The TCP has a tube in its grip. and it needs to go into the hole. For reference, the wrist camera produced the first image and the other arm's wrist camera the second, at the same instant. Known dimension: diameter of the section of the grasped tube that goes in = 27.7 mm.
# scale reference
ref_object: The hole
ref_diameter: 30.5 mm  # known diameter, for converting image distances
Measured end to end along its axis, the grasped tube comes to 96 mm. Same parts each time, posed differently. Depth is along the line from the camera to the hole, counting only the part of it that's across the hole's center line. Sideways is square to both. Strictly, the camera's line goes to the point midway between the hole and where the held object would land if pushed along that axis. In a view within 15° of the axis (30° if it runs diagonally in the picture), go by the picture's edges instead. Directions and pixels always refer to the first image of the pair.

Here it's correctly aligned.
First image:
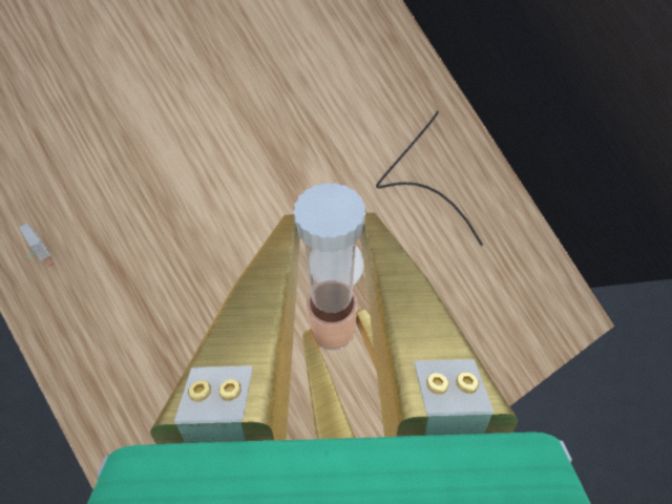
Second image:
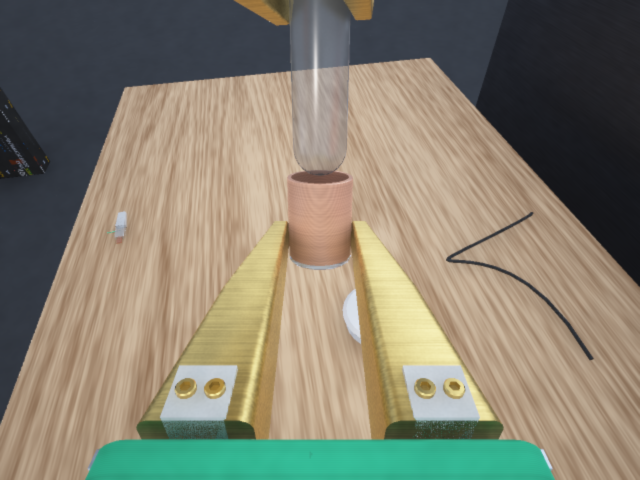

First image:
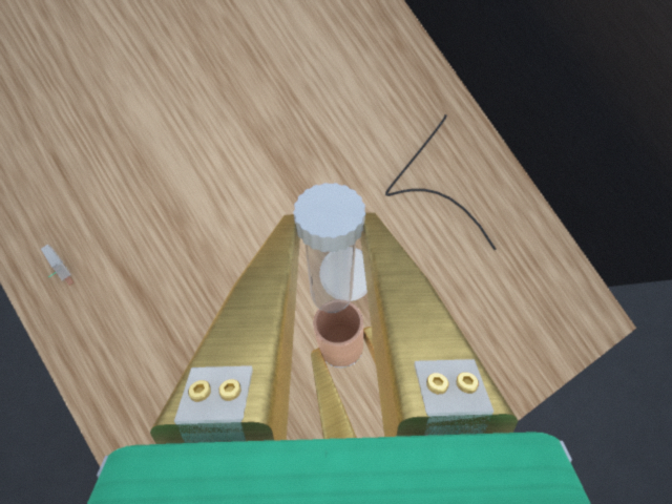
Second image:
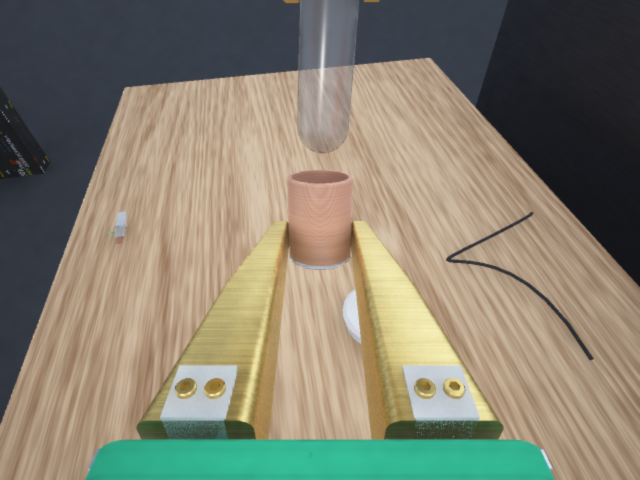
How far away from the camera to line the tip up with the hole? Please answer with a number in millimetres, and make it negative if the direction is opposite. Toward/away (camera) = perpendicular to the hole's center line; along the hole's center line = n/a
-10.7

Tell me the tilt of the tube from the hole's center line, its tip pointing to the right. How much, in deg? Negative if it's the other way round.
-3

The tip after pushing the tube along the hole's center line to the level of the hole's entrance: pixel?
(332, 308)

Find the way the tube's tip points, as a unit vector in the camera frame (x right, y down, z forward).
[0.00, 0.57, 0.82]

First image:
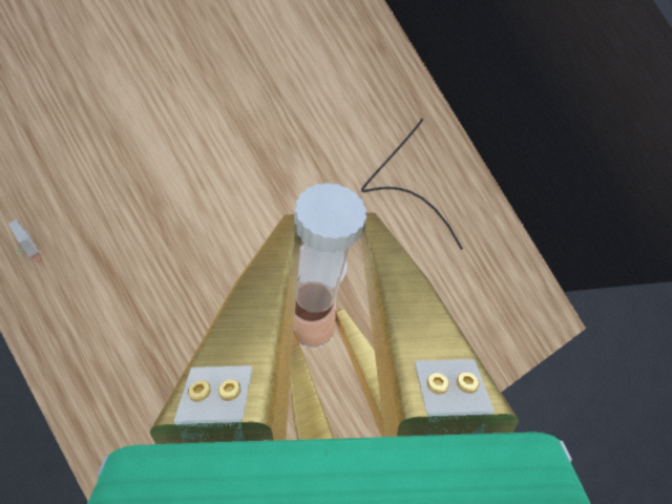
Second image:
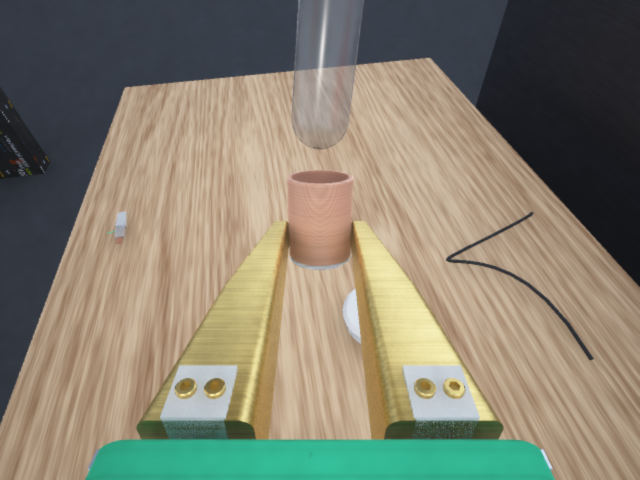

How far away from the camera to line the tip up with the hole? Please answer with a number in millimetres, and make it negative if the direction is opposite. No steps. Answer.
7.3

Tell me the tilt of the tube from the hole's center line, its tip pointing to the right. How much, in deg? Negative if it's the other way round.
-6

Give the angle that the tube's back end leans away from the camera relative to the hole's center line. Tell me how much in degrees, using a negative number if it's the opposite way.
0

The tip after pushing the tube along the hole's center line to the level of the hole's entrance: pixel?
(314, 310)

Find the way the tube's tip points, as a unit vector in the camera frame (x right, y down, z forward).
[-0.13, 0.56, 0.82]

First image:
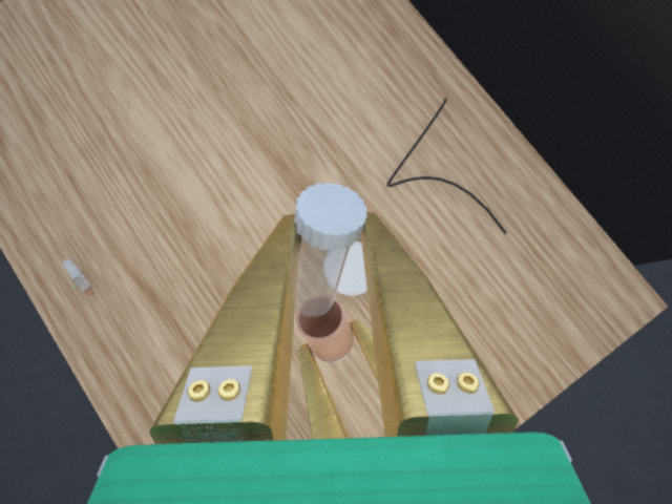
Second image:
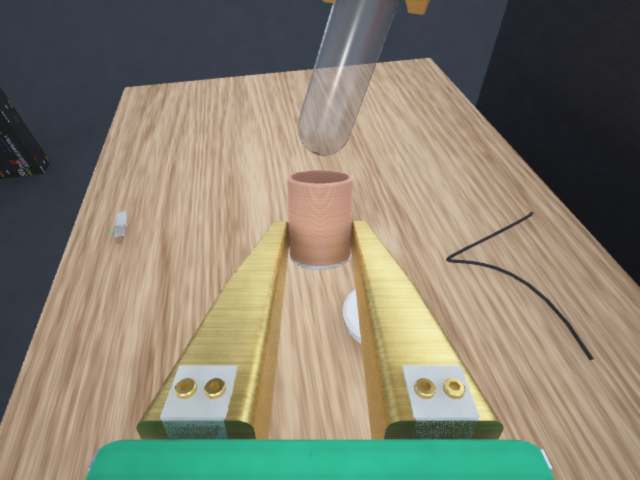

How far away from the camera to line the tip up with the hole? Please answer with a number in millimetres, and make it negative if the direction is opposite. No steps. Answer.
-5.0

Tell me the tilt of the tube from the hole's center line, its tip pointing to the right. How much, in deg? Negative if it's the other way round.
-18

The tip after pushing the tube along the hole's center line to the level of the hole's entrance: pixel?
(314, 312)

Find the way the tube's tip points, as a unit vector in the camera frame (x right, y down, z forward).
[-0.15, 0.60, 0.79]
